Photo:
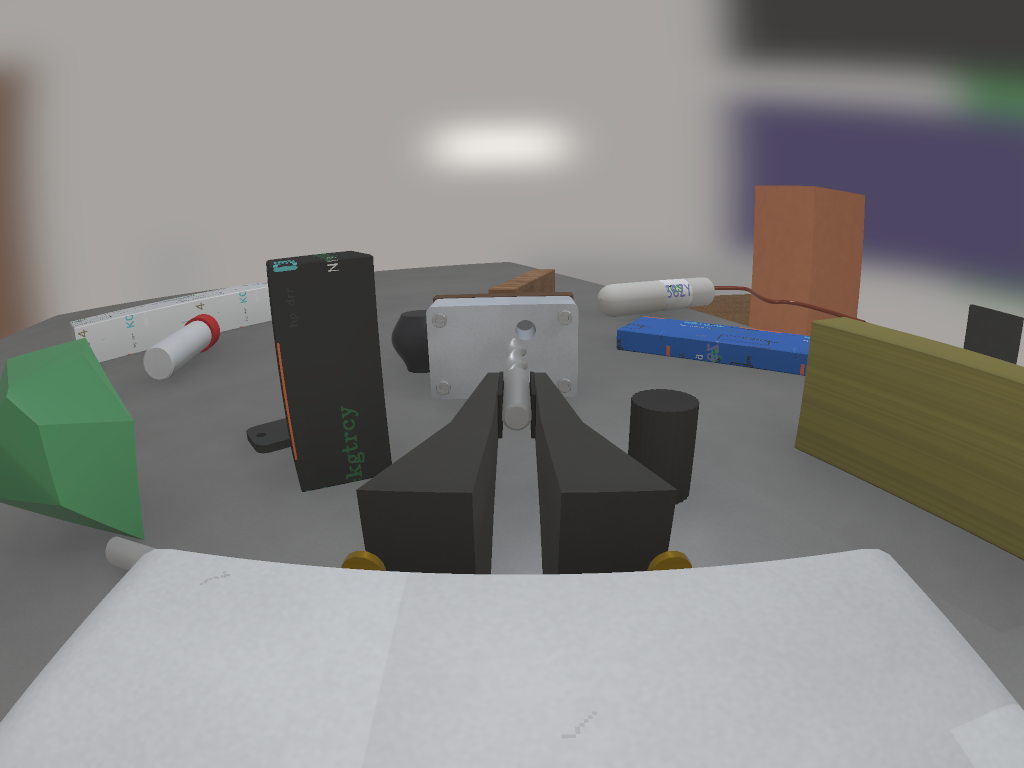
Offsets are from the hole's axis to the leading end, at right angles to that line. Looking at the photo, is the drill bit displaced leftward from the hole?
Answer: Yes
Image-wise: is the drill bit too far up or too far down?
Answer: Too far down
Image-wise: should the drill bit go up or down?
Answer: Up
